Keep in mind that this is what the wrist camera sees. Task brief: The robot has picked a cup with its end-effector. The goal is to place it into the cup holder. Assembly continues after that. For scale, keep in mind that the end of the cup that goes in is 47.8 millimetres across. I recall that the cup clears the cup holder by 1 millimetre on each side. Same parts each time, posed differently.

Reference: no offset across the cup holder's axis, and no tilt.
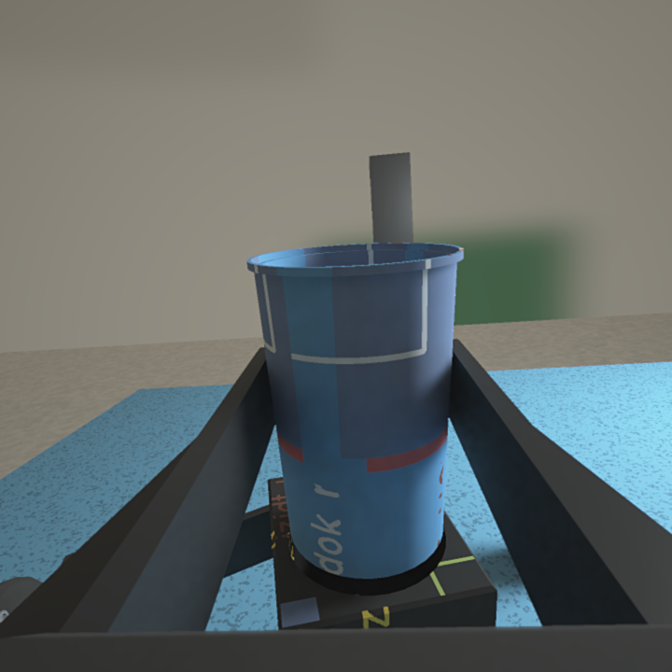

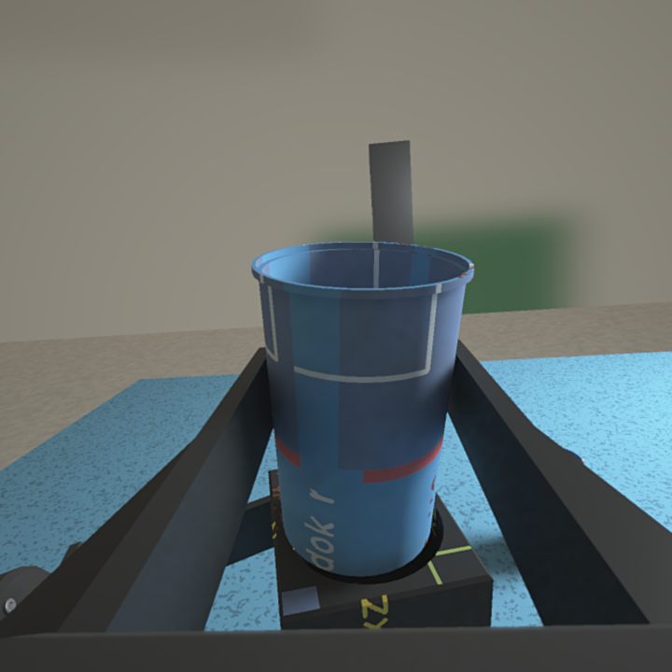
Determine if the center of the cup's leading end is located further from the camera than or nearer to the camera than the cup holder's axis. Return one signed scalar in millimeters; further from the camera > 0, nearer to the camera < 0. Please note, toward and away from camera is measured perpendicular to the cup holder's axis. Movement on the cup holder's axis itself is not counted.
1
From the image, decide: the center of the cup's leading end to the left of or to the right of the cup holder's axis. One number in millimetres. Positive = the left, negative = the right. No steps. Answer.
3
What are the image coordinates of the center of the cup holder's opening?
(365, 523)

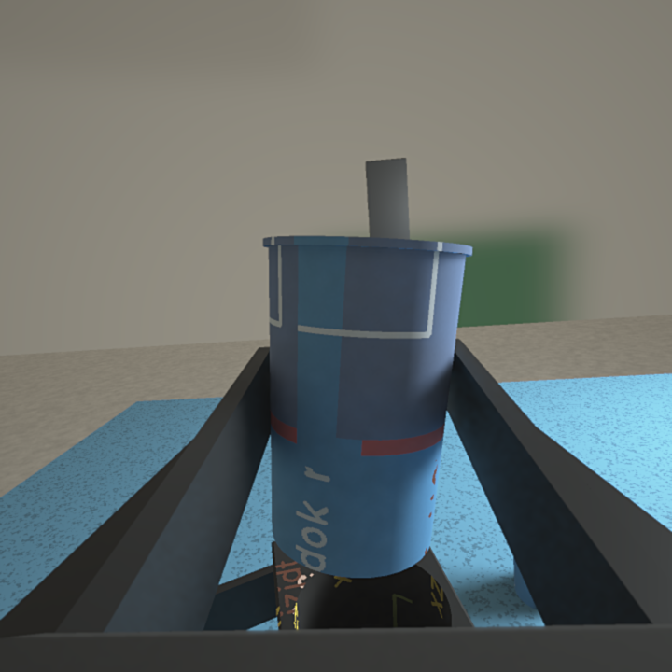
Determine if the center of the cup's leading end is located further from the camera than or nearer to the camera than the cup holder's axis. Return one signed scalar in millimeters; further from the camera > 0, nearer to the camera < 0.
1
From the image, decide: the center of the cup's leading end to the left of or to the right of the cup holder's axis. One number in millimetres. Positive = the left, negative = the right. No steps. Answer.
5
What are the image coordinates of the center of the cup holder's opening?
(371, 608)

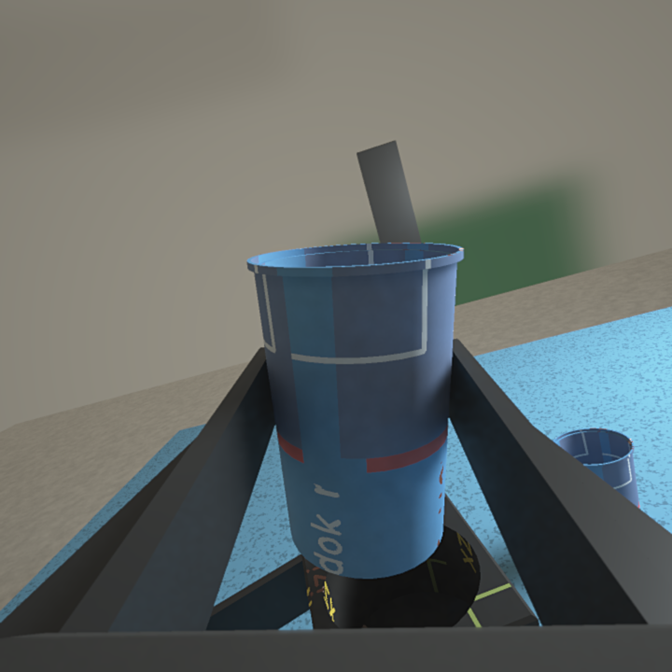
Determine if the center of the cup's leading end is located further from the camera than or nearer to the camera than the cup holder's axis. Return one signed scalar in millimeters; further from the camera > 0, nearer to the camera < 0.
5
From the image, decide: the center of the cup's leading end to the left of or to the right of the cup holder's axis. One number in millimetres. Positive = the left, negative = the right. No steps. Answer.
6
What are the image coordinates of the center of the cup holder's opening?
(399, 573)

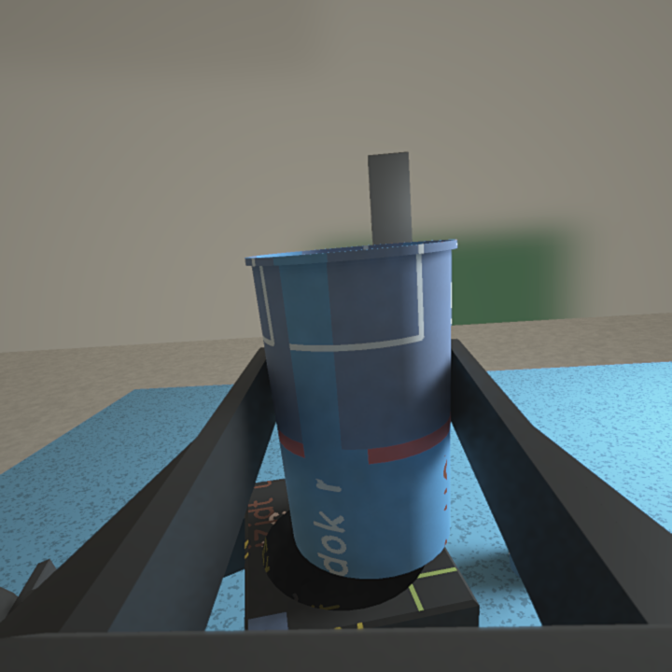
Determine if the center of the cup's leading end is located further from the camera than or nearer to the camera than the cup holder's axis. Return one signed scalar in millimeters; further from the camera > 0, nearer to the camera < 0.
4
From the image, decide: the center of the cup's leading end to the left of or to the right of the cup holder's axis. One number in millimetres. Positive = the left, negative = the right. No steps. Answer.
-8
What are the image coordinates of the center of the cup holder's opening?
(344, 541)

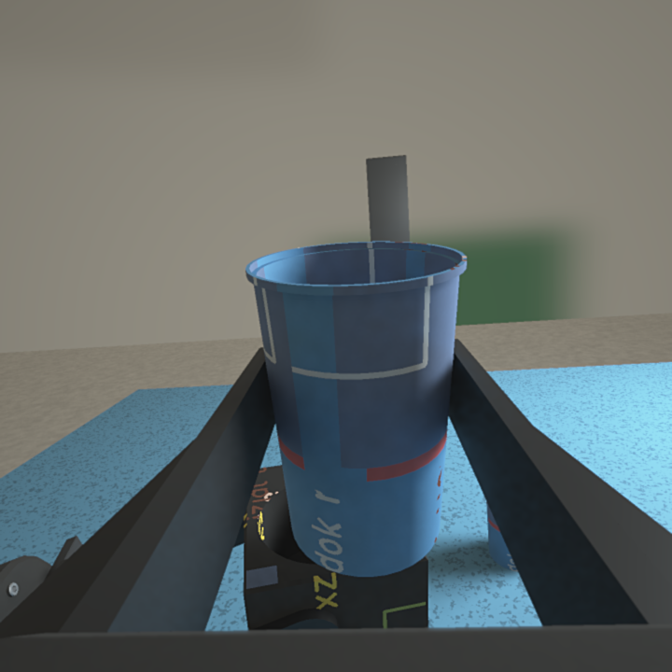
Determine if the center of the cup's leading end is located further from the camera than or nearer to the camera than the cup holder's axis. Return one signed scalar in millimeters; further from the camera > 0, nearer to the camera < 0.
-19
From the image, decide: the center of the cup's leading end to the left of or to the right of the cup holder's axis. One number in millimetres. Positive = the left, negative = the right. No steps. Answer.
-14
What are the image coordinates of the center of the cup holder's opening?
(325, 514)

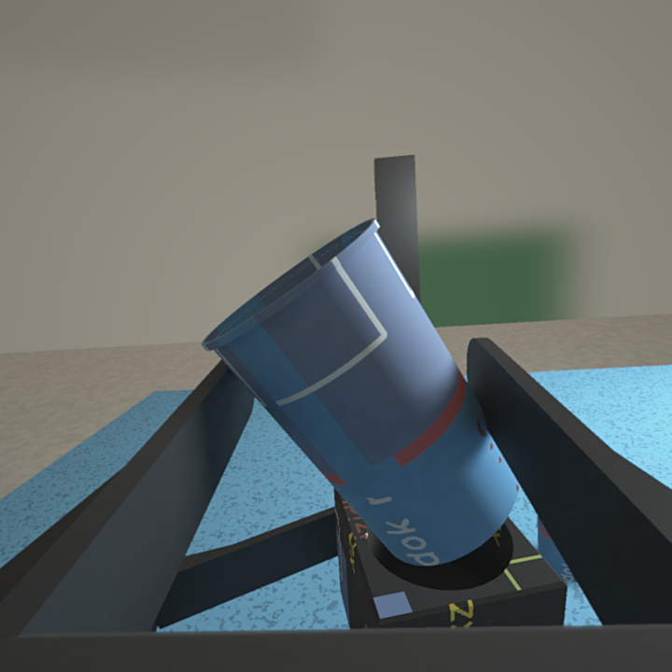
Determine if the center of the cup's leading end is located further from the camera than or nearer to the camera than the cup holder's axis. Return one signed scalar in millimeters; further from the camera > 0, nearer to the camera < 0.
-11
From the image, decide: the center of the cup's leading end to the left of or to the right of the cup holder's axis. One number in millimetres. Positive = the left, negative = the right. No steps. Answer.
-3
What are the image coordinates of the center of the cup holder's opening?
(437, 533)

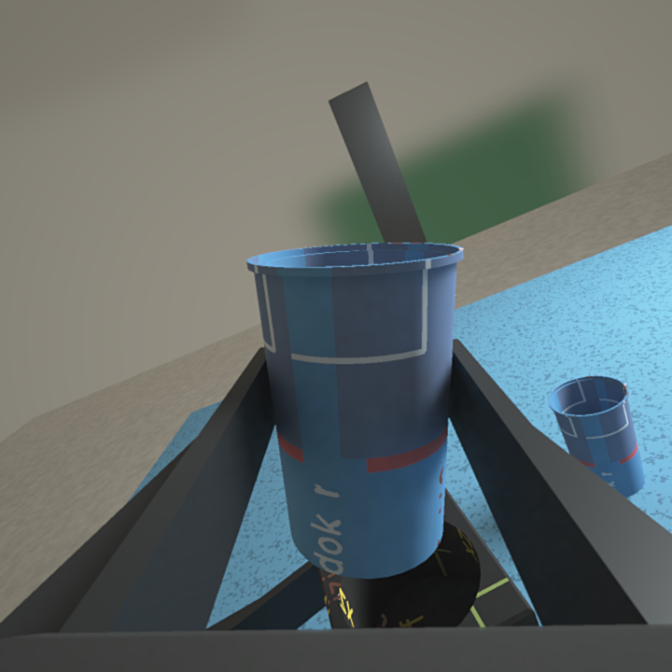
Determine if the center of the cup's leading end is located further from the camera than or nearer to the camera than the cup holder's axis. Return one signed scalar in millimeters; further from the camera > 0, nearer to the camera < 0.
0
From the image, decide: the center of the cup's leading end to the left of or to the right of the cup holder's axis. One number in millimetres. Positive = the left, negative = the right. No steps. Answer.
4
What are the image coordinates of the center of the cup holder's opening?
(407, 575)
